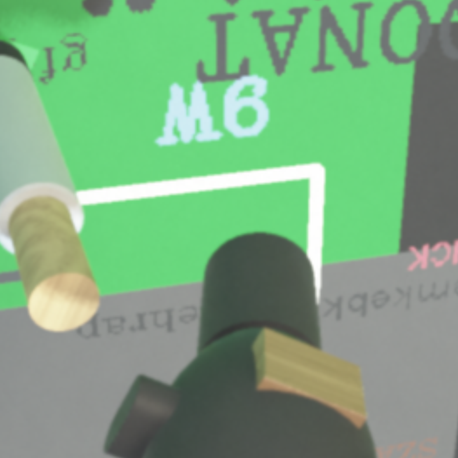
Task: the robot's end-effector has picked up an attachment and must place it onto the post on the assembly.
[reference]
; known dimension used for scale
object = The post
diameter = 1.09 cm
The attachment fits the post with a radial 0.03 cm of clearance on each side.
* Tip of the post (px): [64, 302]
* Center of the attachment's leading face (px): [259, 278]
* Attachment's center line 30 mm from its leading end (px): [259, 412]
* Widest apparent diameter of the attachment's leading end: 112 px
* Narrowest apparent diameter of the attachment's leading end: 92 px
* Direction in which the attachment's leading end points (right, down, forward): [0.00, -0.48, 0.88]
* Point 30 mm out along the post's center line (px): [107, 437]
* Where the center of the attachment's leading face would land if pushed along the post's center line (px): [240, 246]
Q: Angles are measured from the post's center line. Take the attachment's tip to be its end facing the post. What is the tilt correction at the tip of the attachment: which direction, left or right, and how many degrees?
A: Left, 18°
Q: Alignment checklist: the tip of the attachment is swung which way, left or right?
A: right
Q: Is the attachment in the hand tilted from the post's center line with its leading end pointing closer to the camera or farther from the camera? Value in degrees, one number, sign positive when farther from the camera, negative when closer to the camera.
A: 8
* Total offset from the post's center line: 28.8 mm
